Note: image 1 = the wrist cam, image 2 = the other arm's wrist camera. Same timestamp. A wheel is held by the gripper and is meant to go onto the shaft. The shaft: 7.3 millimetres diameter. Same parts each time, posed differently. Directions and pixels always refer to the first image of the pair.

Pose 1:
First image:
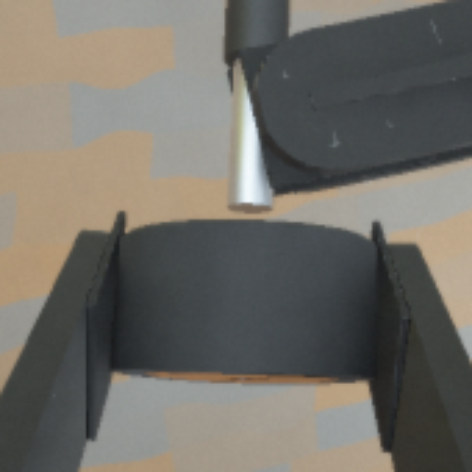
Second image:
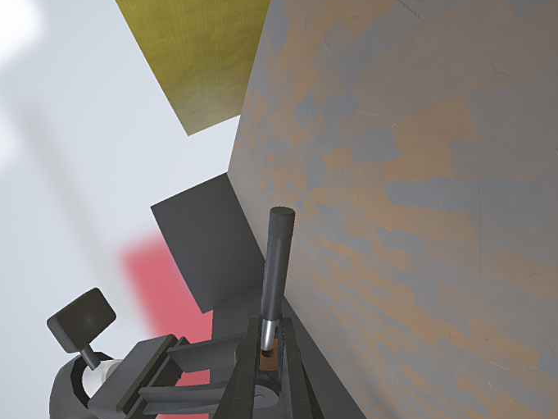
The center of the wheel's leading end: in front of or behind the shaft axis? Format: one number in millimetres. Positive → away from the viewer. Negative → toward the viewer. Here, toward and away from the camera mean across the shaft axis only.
2
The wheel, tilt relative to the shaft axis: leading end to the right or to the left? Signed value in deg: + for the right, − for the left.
0
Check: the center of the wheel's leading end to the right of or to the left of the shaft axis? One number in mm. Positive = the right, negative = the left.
0
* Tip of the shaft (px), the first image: [249, 208]
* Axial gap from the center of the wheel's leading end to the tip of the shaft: 6 mm

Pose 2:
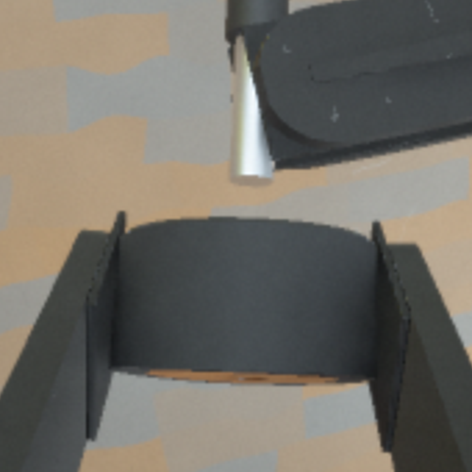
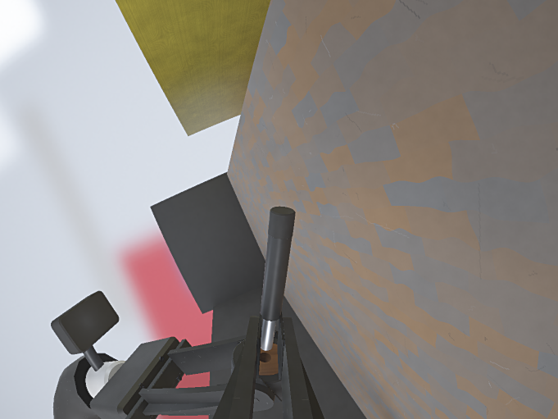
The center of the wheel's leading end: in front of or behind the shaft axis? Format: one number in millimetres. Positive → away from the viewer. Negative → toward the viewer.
0
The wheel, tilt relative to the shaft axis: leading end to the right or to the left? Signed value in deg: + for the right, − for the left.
0
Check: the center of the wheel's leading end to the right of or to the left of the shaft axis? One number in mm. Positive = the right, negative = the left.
0
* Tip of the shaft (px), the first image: [251, 181]
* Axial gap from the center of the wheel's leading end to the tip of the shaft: 11 mm

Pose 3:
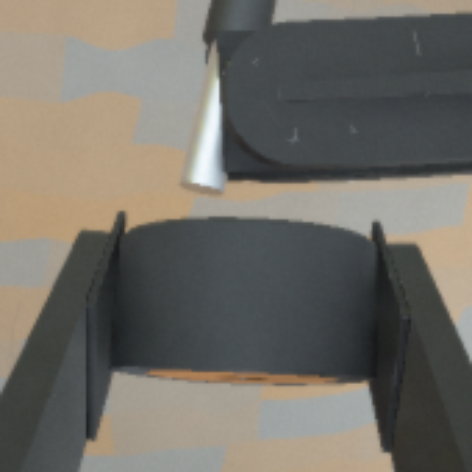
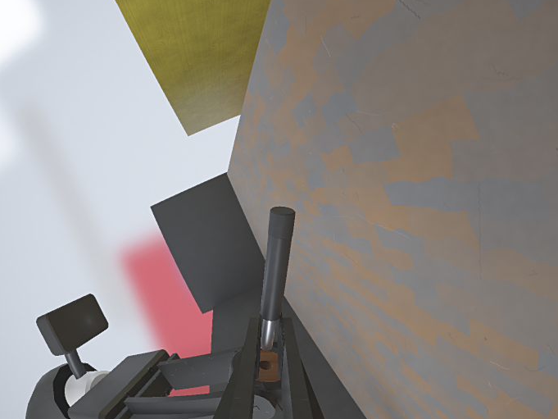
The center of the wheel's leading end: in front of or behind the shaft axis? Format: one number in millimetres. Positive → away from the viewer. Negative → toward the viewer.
2
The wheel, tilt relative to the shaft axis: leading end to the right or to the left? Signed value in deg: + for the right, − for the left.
-9
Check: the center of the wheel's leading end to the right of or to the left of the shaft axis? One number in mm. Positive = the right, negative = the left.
9
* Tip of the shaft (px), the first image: [201, 189]
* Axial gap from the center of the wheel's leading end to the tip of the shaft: 7 mm

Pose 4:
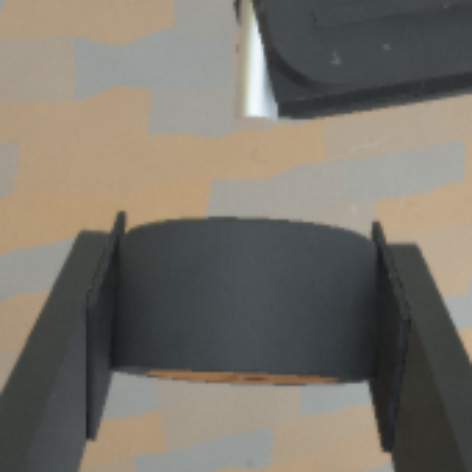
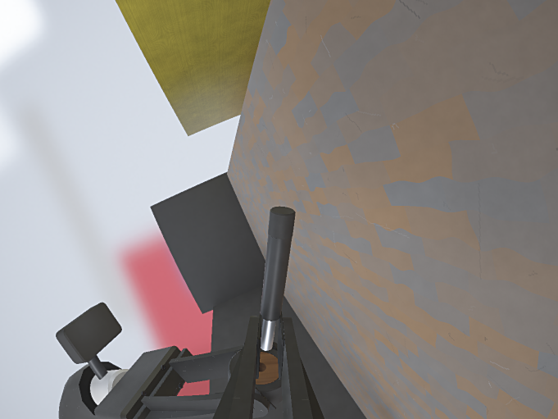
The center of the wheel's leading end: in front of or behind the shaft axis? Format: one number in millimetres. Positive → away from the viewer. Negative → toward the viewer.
-2
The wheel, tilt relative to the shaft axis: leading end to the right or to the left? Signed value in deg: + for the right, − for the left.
-1
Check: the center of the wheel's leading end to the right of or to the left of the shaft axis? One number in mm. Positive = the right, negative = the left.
0
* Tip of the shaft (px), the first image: [255, 123]
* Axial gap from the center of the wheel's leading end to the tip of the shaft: 21 mm

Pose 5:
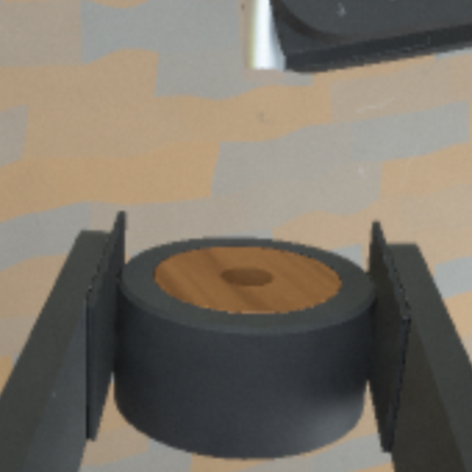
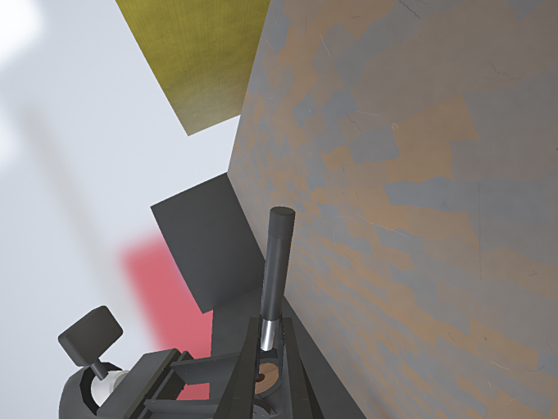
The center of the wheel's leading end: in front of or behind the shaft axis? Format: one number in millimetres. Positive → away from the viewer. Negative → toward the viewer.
-2
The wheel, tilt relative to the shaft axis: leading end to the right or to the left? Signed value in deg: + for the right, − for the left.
1
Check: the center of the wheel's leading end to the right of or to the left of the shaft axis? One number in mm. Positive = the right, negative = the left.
-1
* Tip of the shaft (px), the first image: [263, 75]
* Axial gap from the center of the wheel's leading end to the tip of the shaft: 35 mm
